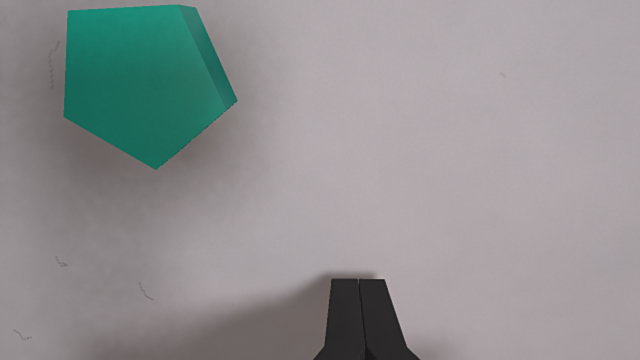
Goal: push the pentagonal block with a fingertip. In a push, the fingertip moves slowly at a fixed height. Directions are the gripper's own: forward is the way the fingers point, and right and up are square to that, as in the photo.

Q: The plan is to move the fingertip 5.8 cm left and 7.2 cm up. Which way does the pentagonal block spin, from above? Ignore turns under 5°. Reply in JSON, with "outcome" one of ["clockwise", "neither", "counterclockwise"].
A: {"outcome": "neither"}
